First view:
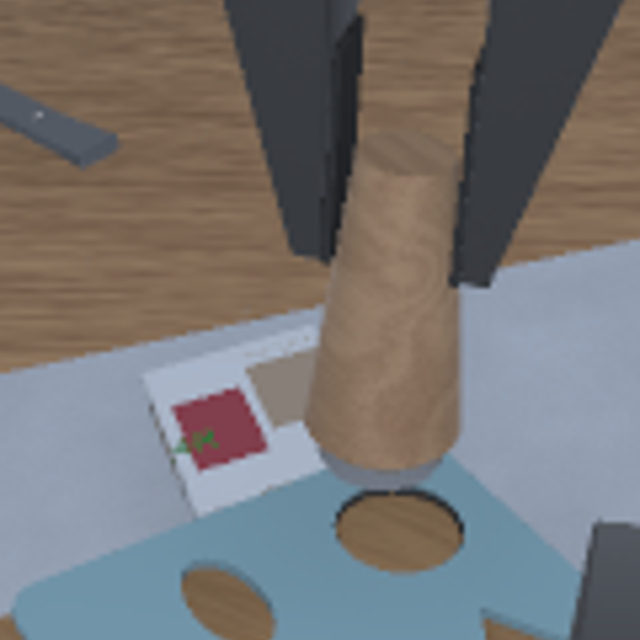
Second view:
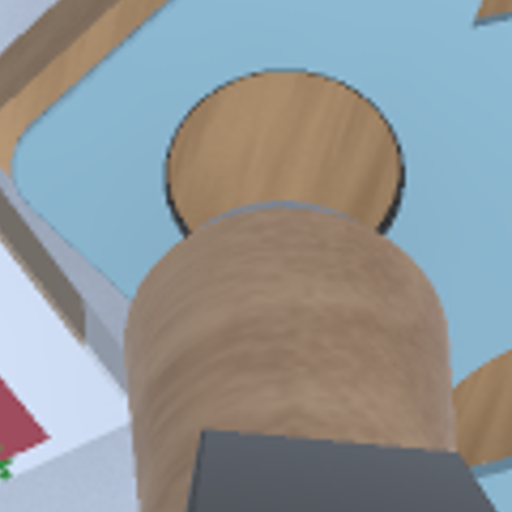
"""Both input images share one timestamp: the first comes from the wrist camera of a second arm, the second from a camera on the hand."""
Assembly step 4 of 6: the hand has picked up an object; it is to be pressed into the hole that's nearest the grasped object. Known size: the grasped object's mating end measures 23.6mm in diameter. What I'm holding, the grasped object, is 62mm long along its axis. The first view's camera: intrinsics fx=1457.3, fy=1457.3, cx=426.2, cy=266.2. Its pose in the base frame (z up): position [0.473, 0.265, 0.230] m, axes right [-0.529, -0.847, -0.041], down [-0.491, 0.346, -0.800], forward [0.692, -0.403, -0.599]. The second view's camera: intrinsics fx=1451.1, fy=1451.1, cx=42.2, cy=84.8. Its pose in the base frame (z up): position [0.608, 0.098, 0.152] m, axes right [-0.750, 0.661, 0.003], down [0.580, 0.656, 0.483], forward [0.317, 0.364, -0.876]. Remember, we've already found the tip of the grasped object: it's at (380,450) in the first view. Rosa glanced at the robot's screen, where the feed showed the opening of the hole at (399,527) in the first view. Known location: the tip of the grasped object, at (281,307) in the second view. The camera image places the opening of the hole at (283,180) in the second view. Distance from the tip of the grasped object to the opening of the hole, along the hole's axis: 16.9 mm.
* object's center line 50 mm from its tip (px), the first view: (401,214)
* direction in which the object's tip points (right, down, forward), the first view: [-0.09, 0.85, 0.52]
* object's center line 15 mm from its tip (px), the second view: (287,399)
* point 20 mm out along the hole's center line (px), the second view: (292,277)
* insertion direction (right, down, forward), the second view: [0.11, -0.38, 0.92]
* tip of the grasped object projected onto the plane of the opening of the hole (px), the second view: (274,223)
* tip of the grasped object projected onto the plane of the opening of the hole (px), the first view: (374,520)

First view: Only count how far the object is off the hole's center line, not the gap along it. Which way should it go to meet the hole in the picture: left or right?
Right

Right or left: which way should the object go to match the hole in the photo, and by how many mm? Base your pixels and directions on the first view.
Right, 4.9 mm

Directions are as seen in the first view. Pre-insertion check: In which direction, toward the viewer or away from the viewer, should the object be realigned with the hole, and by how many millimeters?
Toward the viewer, 1.1 mm

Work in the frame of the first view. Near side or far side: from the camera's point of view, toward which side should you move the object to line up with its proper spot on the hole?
Near side

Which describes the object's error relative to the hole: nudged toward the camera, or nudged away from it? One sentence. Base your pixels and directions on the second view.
It's nudged away from the camera.

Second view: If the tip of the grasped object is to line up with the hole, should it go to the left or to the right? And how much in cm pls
right, 0.12 cm
